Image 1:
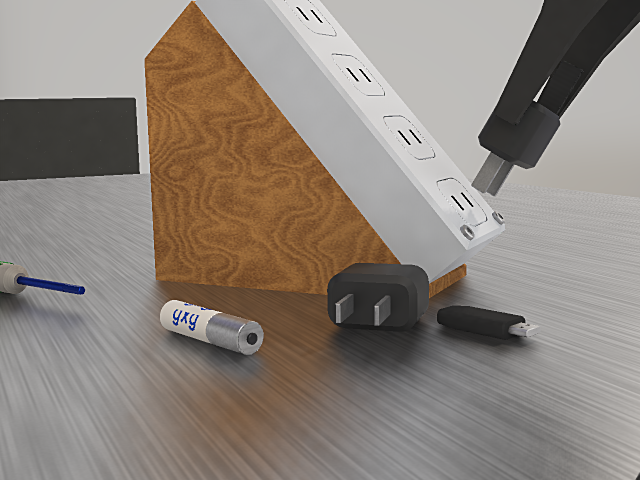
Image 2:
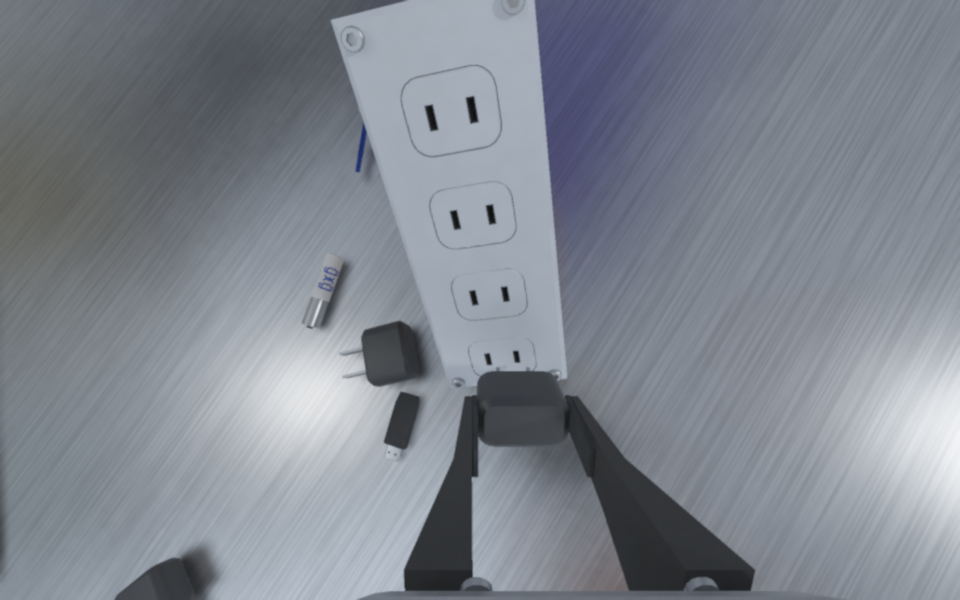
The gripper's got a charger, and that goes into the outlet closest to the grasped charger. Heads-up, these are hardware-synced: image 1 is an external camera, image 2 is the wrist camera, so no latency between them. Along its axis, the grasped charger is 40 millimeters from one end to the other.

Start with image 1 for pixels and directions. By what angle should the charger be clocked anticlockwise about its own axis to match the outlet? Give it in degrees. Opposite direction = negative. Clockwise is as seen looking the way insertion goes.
+10

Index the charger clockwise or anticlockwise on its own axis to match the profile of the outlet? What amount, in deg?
Anticlockwise, 10 deg

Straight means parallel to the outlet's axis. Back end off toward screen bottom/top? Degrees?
Toward screen top, 19°

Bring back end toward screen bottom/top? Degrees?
Toward screen bottom, 19°

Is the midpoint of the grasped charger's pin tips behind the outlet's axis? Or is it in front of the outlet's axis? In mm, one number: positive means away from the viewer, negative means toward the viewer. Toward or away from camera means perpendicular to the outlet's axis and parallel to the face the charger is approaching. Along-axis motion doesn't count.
+3.9

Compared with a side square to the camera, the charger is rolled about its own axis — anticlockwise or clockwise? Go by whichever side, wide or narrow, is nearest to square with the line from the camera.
Clockwise

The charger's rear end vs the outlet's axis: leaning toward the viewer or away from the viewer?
Away

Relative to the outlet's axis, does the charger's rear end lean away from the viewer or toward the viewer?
Away

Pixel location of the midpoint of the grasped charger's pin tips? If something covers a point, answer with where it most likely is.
(483, 191)

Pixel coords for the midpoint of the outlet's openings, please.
(462, 201)

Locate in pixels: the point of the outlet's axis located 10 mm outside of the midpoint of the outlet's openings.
(481, 185)

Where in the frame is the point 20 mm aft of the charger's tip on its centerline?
(509, 148)

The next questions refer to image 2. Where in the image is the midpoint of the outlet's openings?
(502, 358)

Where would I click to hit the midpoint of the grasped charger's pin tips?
(512, 373)

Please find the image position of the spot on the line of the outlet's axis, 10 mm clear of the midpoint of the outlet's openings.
(502, 374)

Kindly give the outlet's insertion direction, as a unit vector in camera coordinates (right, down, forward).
[0.07, -0.58, 0.81]

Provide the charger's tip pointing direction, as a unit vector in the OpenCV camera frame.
[0.00, -0.25, 0.97]

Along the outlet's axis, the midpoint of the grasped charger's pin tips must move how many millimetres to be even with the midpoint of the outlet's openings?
7.9 mm

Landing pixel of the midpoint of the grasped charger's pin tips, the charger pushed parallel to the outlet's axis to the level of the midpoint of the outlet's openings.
(512, 360)

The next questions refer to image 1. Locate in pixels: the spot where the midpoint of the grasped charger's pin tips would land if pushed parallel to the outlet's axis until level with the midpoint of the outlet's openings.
(468, 203)

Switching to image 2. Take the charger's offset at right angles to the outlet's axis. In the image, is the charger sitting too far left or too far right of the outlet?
Right

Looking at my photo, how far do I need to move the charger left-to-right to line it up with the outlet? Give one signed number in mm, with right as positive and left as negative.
-4.4 mm
